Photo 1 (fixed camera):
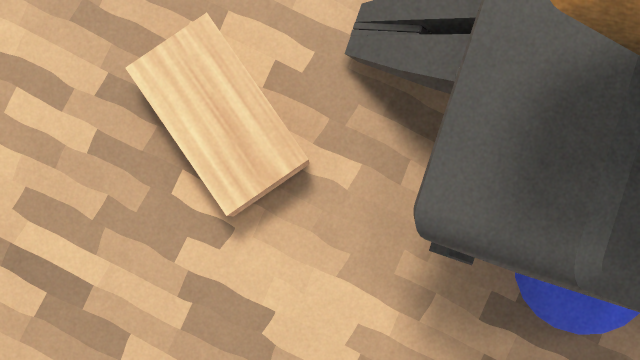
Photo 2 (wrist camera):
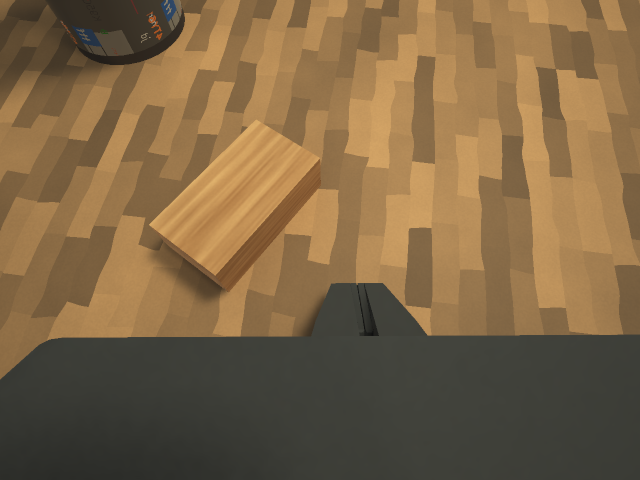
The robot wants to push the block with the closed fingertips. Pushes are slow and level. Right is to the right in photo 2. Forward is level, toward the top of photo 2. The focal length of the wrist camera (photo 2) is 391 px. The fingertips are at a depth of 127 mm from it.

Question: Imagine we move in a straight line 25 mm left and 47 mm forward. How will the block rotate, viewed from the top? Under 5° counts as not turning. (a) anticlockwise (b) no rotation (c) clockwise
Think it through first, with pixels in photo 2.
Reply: The push goes from (356, 290) to (286, 170).
In photo 2, it goes mostly up.
The center of mass is at (242, 203). Projected to the push's height, it's at (244, 208).
The push's line passes right of the center of mass.
Pushing up, right of the center of mass, turns it counterclockwise.
Answer: a

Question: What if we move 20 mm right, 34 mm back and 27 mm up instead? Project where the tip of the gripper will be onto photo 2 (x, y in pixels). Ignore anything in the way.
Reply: (458, 400)
